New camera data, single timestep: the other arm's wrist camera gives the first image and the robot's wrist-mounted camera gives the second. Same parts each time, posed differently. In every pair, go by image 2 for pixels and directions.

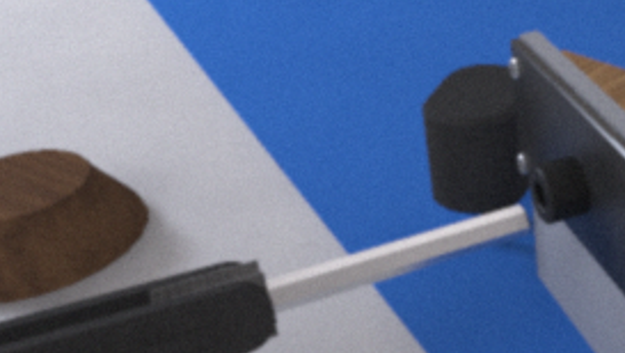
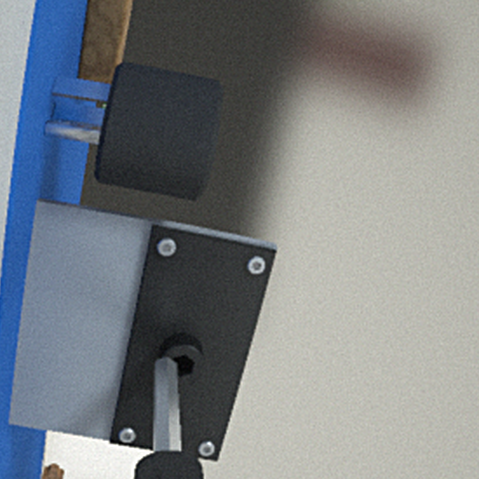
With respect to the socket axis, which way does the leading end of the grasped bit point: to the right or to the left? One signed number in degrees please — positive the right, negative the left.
0

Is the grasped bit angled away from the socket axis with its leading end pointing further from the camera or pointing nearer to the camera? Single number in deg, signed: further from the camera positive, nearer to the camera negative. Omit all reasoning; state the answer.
-1

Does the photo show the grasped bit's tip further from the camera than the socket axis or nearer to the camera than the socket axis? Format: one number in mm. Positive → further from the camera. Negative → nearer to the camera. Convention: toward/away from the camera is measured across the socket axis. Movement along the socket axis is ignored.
-2

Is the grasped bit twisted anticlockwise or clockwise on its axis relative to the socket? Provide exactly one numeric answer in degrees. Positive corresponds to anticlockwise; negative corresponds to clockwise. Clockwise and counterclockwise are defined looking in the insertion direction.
2

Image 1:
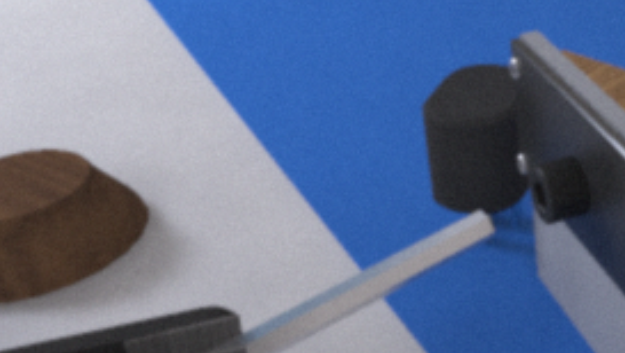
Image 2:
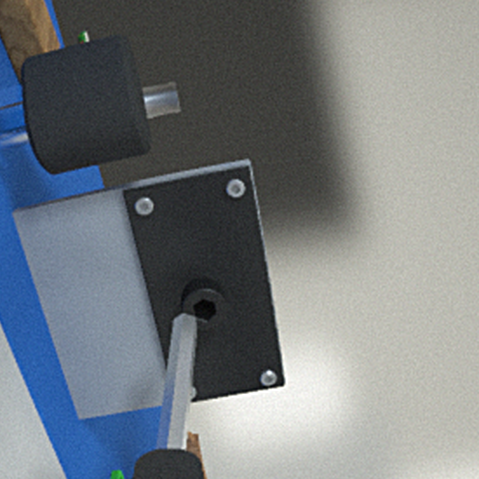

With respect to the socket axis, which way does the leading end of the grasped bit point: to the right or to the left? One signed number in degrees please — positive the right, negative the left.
5

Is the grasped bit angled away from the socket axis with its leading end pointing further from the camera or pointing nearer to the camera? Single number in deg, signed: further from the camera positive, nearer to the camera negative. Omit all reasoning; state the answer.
-11

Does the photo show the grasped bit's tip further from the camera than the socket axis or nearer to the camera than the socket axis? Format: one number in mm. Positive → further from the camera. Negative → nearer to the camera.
-2

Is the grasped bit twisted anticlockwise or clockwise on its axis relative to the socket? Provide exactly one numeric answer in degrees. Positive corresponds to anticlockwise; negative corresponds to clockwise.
-2

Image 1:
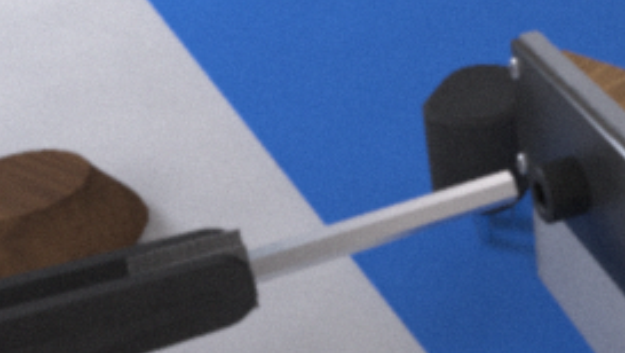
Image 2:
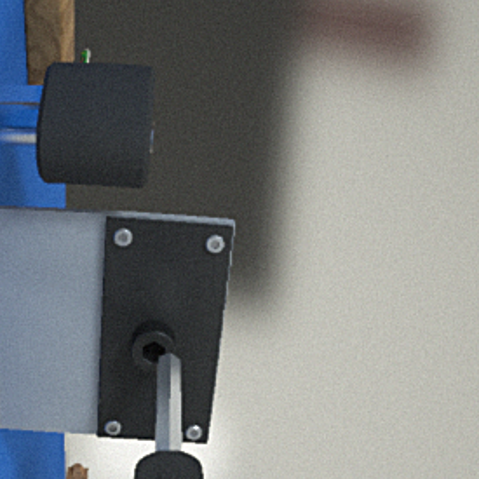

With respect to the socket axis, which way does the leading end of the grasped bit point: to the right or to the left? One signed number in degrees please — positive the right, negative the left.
1

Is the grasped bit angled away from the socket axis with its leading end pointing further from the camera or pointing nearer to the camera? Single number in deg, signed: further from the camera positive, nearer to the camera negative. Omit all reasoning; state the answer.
-1

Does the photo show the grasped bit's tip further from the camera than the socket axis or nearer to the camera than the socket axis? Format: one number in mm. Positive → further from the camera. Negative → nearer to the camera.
0

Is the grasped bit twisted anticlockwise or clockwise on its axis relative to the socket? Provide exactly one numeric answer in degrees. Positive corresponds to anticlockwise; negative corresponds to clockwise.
-3

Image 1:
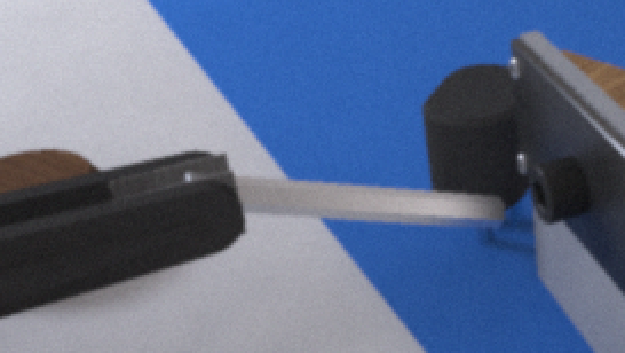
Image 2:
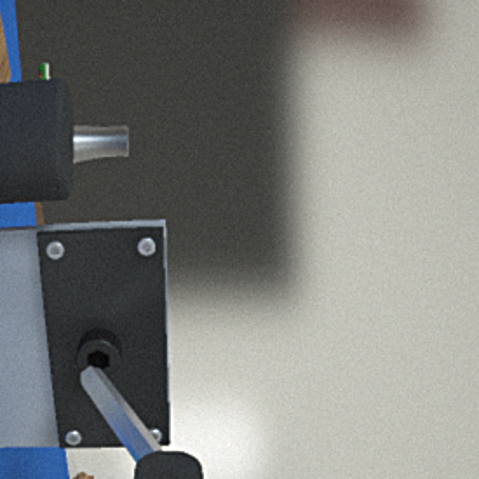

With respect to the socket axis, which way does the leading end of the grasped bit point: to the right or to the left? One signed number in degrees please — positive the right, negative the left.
-21

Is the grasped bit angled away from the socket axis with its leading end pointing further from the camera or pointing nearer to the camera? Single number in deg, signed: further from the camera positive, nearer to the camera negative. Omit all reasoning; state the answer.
5

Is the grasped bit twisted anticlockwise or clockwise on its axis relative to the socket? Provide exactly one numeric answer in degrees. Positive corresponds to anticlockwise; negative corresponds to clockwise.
0

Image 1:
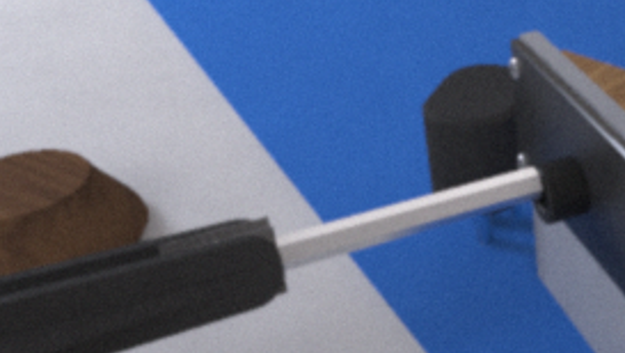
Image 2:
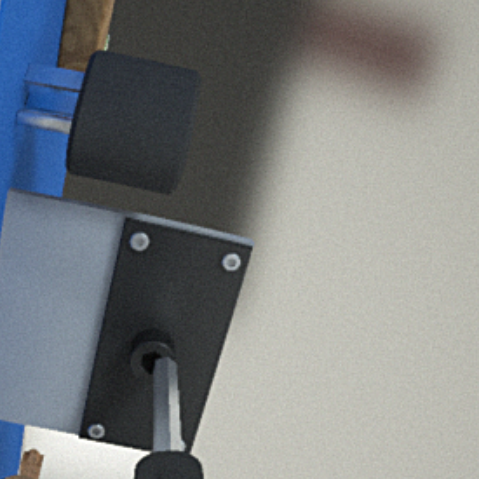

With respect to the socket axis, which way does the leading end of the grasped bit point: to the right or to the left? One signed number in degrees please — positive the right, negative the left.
0

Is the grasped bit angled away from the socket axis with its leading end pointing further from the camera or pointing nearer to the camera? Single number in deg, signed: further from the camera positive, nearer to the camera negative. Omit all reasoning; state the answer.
1

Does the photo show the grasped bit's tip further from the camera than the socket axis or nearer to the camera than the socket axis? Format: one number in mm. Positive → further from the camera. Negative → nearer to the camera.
1

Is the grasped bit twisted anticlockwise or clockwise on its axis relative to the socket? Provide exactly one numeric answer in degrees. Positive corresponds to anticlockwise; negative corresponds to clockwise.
0

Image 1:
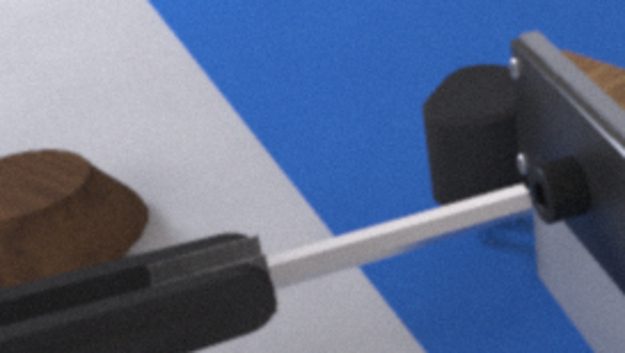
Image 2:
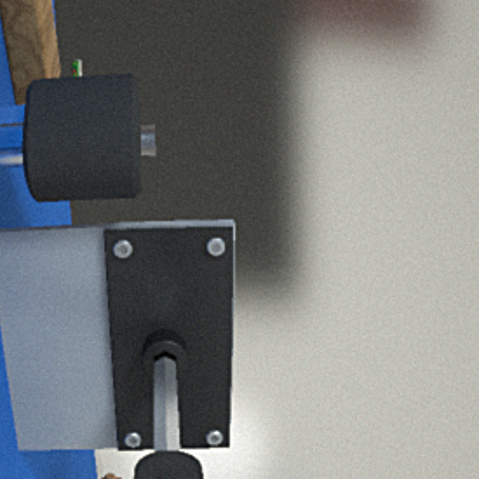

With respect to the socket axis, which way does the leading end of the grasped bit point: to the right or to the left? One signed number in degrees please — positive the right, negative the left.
0

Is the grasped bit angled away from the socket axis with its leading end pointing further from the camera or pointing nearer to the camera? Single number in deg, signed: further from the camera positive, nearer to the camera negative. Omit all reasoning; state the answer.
0

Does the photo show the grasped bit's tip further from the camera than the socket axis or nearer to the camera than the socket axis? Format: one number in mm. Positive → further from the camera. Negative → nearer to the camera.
0

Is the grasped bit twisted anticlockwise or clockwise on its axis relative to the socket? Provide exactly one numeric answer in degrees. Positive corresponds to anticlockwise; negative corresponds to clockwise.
0
